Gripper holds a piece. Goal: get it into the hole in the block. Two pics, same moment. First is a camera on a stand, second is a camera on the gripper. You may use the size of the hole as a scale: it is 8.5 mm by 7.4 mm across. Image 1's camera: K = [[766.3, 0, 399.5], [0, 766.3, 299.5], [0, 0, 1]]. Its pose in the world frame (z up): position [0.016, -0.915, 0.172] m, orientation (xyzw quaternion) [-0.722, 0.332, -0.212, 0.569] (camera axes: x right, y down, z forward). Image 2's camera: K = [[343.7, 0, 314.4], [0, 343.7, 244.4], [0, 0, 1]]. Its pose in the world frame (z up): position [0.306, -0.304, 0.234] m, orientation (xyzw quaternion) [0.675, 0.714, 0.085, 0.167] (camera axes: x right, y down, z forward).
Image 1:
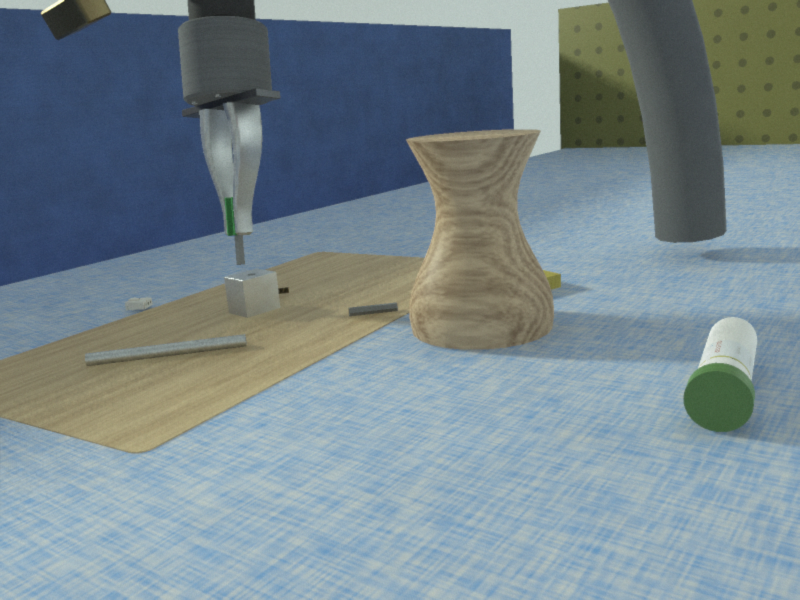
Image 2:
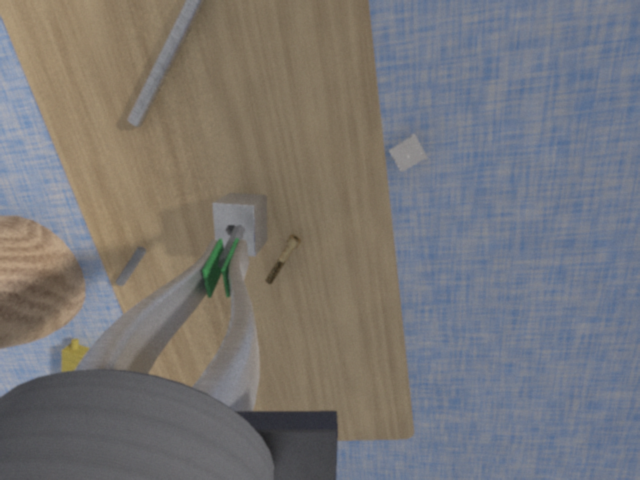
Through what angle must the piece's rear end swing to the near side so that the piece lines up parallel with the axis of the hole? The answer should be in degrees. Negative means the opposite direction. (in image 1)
10.4

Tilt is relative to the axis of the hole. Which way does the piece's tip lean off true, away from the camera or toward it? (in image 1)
Toward

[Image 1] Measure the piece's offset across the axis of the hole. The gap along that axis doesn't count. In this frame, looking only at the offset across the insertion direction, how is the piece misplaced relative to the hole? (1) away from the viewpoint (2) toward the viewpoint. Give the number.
1

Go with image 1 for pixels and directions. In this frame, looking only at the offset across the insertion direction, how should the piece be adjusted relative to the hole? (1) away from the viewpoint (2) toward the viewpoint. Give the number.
2

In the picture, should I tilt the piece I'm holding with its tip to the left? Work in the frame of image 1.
No

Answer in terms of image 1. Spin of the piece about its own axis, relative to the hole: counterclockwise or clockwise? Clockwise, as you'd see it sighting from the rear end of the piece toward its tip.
counterclockwise

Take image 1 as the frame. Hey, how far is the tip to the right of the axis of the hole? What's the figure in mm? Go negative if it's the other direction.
-7.7

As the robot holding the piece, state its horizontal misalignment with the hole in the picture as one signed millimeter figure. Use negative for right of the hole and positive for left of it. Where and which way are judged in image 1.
+7.7 mm
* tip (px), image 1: (240, 264)
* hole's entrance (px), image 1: (251, 274)
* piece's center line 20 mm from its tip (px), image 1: (239, 241)
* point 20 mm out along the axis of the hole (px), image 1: (248, 251)
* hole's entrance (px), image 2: (231, 230)
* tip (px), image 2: (239, 230)
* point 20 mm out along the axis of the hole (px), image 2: (219, 240)
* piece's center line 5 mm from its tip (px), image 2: (237, 233)
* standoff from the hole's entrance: 8.4 mm
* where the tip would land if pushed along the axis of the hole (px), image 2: (243, 225)
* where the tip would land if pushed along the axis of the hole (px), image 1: (242, 274)

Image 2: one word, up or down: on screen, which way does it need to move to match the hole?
down

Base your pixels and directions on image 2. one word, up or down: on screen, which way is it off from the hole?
up
